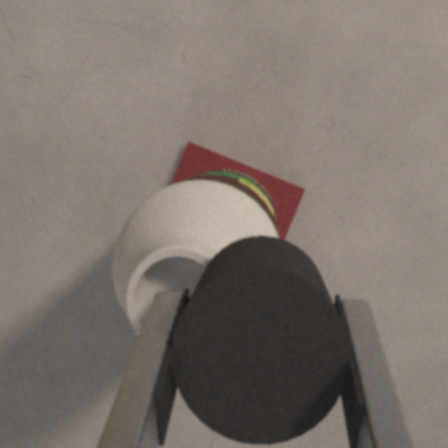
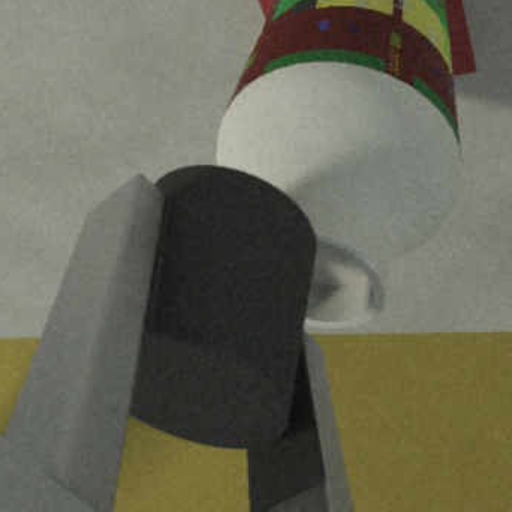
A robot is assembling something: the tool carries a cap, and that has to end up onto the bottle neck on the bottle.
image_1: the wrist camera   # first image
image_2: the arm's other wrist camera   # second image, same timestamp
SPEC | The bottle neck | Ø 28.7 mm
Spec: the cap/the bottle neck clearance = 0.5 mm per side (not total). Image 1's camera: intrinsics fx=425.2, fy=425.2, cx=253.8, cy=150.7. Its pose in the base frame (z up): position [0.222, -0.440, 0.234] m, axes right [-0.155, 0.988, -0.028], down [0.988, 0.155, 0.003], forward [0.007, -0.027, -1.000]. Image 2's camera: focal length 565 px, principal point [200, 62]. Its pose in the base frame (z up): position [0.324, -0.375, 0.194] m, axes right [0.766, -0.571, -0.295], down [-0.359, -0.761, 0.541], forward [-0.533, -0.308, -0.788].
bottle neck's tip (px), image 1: [177, 300]
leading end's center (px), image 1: [261, 299]
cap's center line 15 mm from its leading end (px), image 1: [260, 323]
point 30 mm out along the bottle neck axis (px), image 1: [145, 355]
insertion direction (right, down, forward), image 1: [0.03, 0.00, 1.00]
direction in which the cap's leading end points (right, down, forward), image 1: [0.03, 0.00, 1.00]
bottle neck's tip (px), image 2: [312, 285]
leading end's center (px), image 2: [228, 229]
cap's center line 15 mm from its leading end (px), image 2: [205, 298]
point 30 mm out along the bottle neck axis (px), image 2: [286, 446]
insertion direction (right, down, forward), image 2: [0.30, -0.54, 0.79]
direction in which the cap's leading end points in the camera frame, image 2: [0.30, -0.54, 0.79]
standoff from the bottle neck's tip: 3.2 mm
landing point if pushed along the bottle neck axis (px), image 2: [232, 216]
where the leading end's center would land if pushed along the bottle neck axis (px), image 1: [261, 295]
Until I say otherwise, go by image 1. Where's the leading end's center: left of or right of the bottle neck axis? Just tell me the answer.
right
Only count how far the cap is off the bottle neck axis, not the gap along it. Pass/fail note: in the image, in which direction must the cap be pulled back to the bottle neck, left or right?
Left
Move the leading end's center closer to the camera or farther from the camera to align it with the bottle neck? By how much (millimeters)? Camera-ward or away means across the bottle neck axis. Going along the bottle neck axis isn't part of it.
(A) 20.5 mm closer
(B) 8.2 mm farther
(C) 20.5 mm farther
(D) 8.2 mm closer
B
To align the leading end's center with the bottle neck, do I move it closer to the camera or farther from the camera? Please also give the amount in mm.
8.2 mm farther
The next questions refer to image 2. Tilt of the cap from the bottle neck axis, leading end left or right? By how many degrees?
0°
